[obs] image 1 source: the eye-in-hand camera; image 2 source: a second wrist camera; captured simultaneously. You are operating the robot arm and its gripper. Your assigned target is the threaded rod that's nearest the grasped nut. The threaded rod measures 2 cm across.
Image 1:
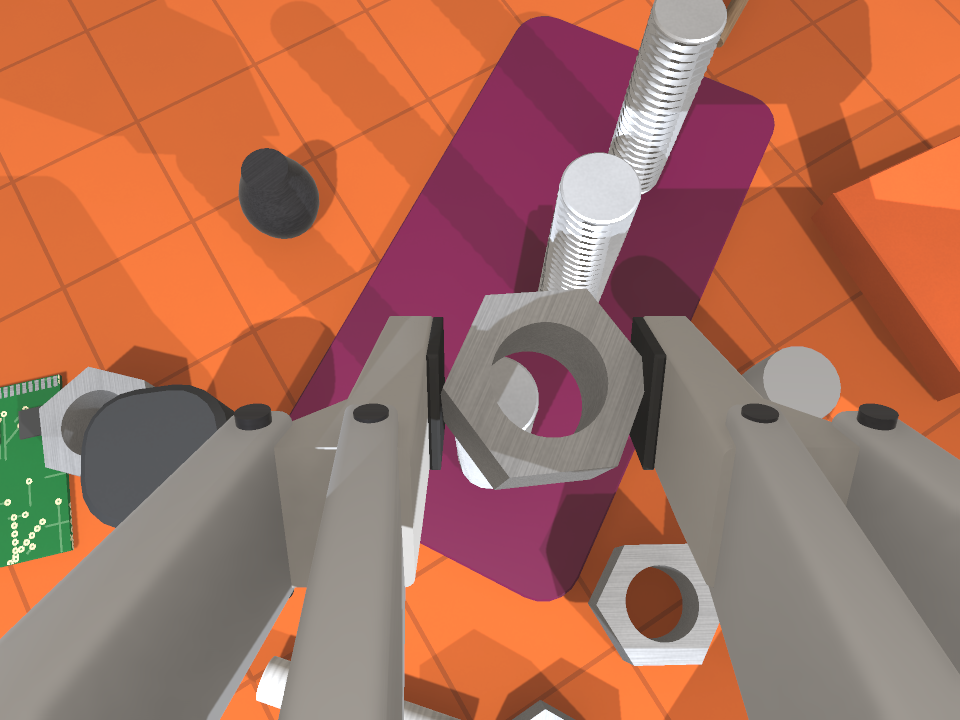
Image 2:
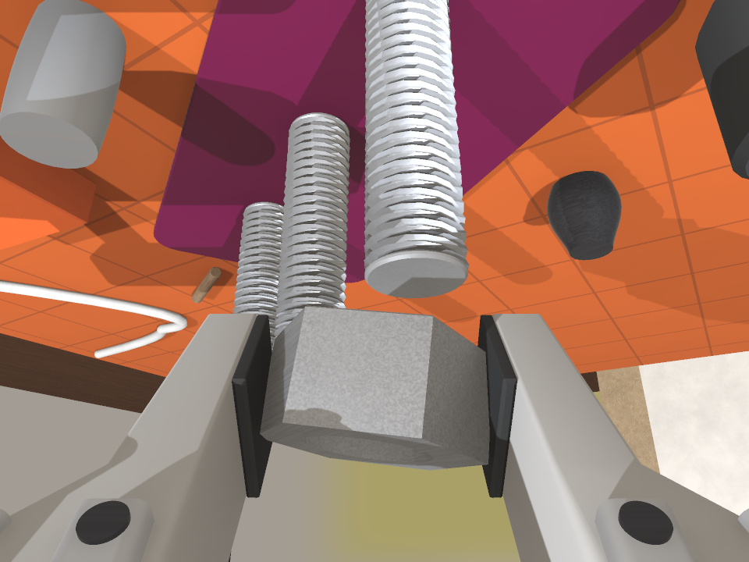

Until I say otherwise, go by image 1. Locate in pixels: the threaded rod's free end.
[494, 397]

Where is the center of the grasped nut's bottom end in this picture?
[530, 401]

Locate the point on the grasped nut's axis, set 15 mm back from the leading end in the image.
[547, 381]

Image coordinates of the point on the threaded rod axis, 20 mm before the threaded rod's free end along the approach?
[496, 370]

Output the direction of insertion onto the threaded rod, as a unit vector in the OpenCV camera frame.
[0.00, 0.30, 0.95]

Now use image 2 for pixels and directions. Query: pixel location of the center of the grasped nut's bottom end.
[380, 346]

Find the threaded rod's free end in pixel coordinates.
[416, 279]

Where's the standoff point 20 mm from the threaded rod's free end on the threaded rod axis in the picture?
[419, 386]

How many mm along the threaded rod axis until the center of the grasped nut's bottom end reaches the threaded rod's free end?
14.3 mm

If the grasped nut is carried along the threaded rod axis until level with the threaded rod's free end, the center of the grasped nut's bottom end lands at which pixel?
[380, 268]

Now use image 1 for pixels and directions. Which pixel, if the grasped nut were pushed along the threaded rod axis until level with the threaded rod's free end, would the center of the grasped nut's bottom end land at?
[525, 418]

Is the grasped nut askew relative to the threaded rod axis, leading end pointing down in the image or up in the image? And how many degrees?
up, 0.3°

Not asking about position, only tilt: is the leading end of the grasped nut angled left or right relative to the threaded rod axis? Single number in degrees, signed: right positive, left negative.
-7.5

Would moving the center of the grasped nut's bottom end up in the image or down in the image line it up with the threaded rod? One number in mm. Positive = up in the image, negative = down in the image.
4.7

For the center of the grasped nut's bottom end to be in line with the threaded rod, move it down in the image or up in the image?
up
